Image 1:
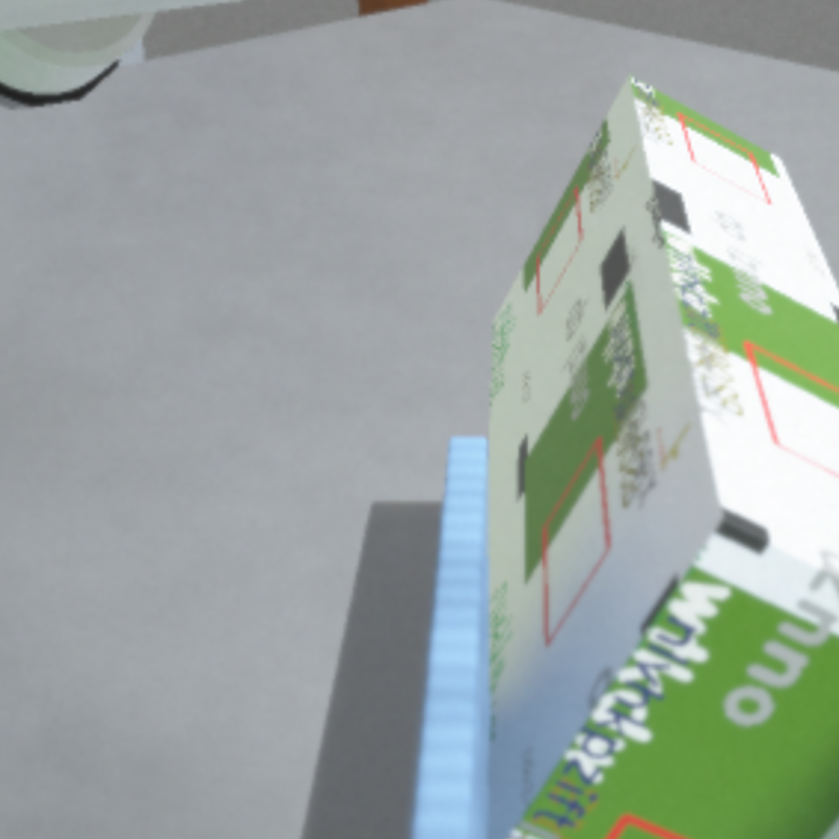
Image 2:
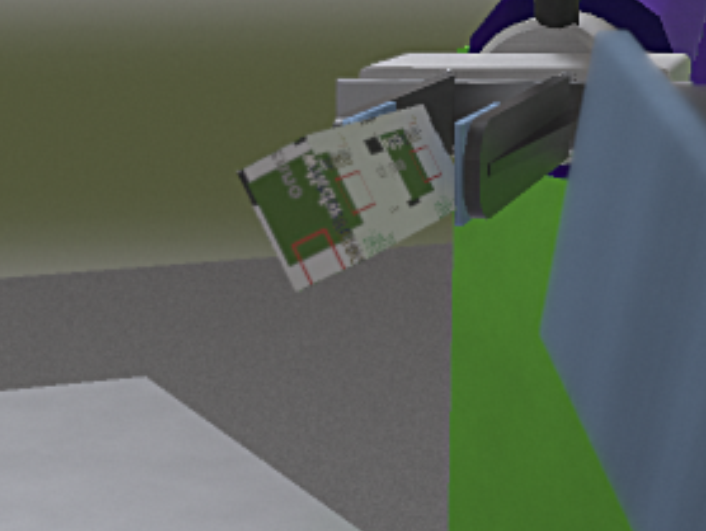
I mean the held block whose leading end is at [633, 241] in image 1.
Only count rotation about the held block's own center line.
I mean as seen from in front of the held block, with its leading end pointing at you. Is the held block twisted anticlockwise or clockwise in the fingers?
Anticlockwise
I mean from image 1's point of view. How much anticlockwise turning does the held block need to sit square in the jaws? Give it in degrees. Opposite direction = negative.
28
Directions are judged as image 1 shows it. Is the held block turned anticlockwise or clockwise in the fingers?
Clockwise
